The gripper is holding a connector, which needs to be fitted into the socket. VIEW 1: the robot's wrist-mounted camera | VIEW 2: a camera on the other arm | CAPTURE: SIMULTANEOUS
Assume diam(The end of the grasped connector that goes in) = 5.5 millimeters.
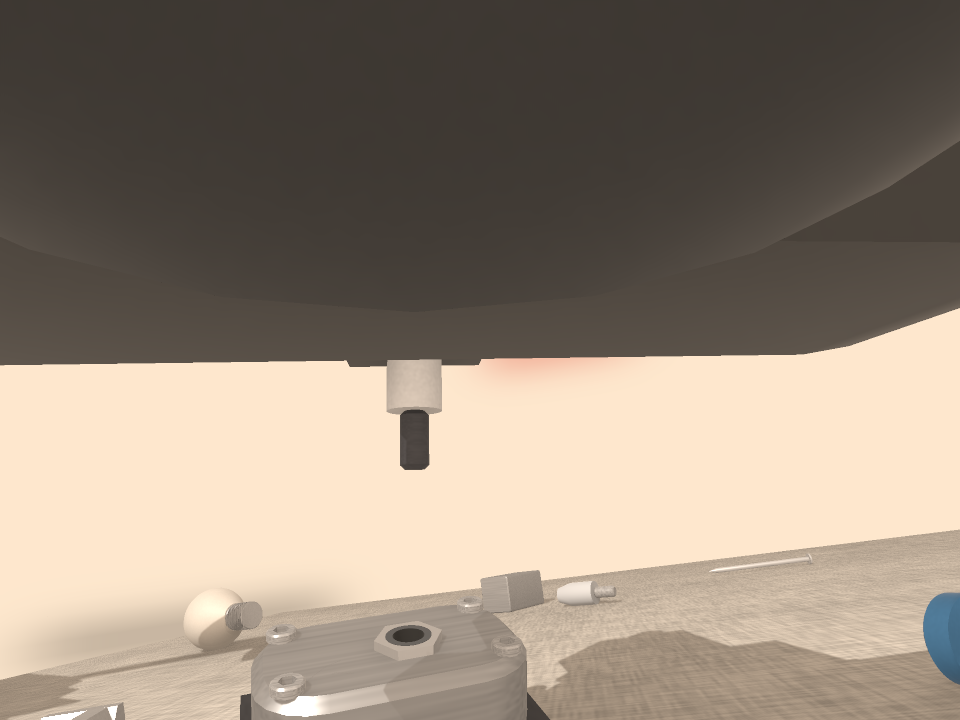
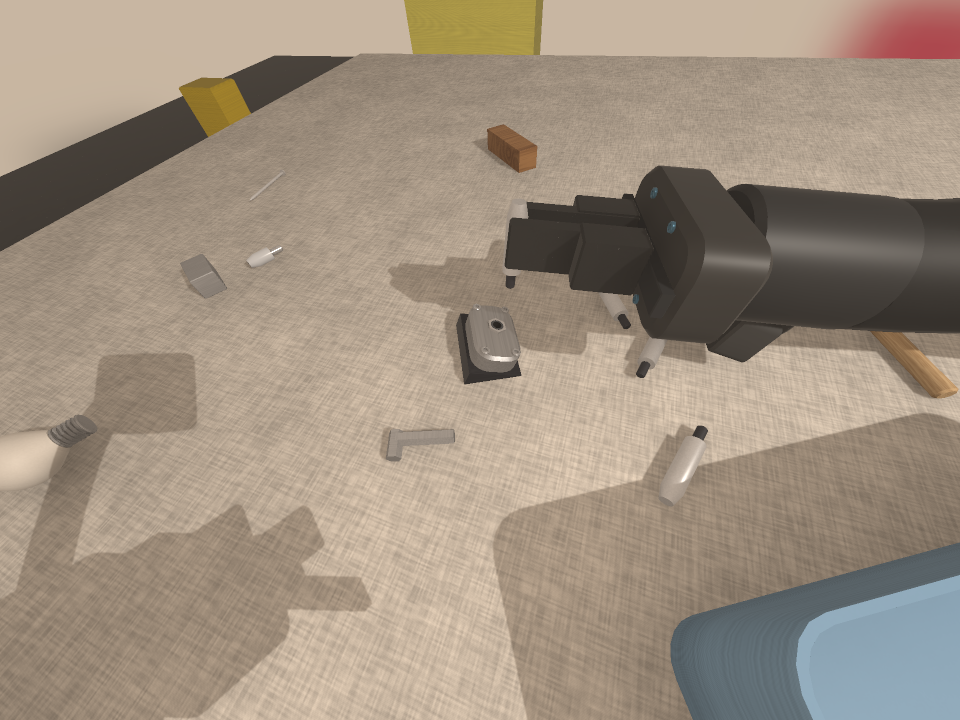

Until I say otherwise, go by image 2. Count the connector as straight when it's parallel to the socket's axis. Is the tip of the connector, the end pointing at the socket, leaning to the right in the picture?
Yes

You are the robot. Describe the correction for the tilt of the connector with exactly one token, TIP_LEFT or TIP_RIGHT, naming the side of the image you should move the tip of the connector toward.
TIP_LEFT

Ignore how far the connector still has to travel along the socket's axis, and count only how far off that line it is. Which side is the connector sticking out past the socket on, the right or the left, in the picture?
left

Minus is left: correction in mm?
2 mm

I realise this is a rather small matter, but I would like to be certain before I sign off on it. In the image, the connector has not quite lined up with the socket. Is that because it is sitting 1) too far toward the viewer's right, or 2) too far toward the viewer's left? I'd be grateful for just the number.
2

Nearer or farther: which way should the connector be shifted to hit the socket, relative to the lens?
Nearer

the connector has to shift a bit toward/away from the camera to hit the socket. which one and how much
toward, 1 mm
